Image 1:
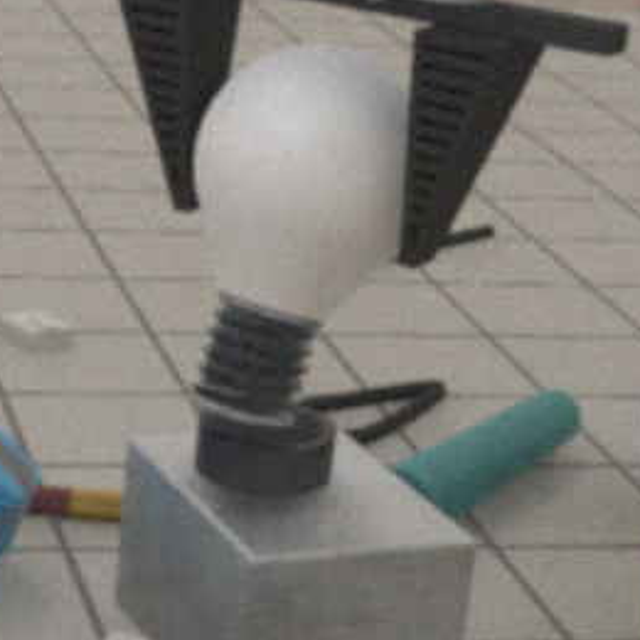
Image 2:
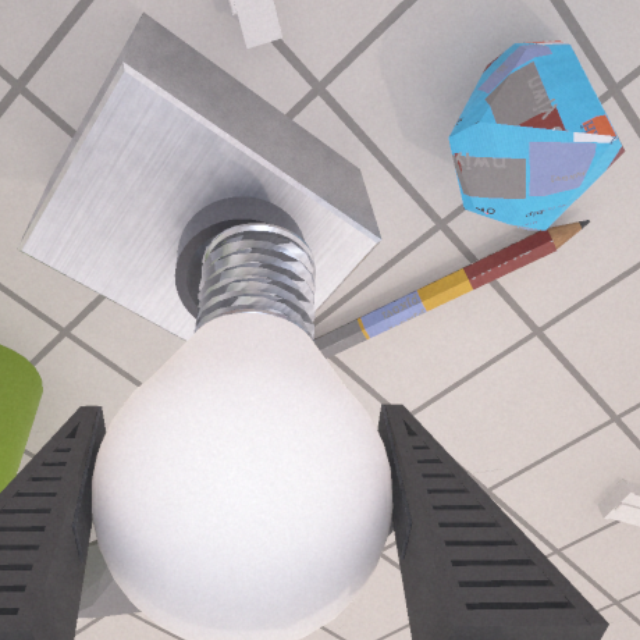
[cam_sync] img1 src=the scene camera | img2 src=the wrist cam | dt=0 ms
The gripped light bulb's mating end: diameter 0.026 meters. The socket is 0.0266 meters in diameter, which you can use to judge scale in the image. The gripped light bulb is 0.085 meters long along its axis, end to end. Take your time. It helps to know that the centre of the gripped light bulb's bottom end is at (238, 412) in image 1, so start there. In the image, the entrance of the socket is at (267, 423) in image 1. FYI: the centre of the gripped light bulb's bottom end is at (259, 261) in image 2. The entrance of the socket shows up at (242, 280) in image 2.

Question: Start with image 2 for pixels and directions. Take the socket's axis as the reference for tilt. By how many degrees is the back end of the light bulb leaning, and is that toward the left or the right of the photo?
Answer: 4.6°, toward the left.
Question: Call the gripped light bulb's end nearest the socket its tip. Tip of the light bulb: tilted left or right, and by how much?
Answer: Right by 4.6°
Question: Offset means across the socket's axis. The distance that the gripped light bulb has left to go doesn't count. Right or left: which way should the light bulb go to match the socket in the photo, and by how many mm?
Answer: Left, 4.2 mm
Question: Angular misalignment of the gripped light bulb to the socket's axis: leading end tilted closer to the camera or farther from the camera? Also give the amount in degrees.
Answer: 15.9° closer
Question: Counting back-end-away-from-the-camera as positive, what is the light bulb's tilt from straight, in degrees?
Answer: 15.9 degrees
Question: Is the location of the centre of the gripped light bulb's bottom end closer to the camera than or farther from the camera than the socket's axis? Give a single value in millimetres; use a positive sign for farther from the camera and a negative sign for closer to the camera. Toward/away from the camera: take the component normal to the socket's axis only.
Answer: -6.9
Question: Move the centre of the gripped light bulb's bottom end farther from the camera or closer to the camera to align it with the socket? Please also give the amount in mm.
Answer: 6.9 mm farther
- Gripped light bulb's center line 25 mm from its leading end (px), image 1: (271, 307)
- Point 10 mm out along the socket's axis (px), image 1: (271, 382)
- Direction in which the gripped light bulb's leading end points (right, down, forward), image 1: [-0.28, 0.94, 0.19]
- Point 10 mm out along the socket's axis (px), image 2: (242, 303)
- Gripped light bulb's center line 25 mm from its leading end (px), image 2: (253, 349)
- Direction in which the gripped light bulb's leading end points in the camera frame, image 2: [0.06, -0.83, 0.56]
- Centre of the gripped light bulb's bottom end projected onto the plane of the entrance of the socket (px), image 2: (259, 254)
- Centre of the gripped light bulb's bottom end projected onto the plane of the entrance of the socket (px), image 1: (236, 427)
